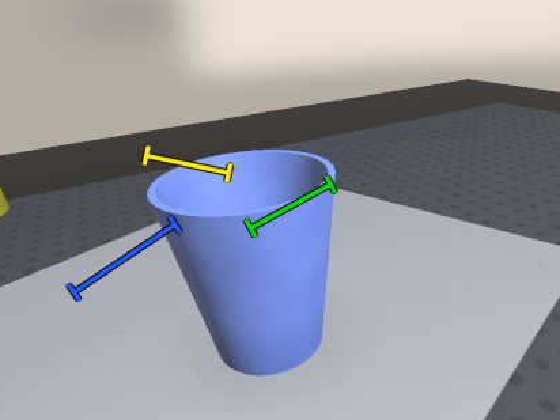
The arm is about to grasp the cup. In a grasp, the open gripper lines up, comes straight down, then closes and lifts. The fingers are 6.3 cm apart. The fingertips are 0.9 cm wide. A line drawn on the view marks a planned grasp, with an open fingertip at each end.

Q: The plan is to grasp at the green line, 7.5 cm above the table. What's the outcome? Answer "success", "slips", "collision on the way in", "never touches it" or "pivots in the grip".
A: success
